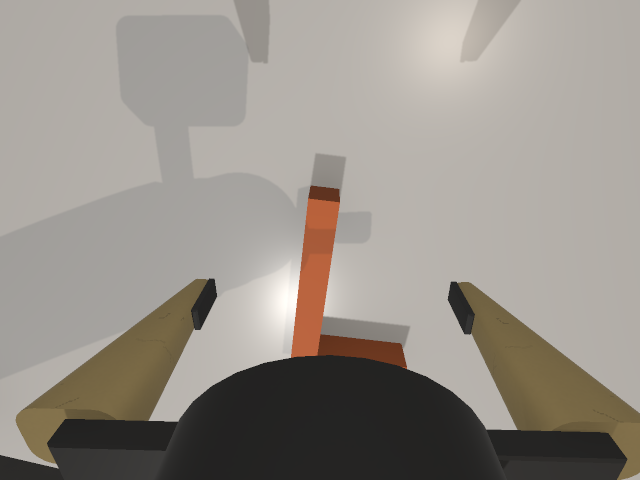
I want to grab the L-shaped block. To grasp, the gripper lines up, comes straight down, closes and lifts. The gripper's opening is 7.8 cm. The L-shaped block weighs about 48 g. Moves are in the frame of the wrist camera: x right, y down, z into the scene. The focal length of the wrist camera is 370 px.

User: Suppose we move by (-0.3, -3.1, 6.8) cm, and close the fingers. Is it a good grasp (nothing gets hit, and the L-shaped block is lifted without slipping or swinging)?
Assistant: Yes

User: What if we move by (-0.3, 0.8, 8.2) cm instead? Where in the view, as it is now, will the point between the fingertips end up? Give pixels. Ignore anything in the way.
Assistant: (321, 283)

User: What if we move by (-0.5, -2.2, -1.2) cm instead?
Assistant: (316, 220)

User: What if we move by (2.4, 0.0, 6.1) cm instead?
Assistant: (376, 272)

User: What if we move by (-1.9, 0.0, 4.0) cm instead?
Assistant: (286, 276)
